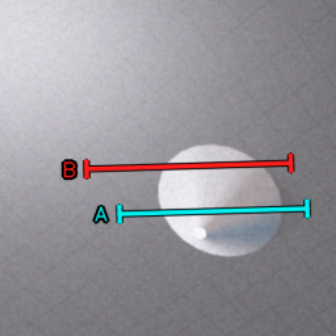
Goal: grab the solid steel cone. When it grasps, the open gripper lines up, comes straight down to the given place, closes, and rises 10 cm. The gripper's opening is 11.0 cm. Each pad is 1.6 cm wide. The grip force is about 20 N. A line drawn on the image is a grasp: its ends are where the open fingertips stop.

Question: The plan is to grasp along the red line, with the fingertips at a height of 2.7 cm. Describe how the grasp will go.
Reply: The fingers miss it, and close on air.
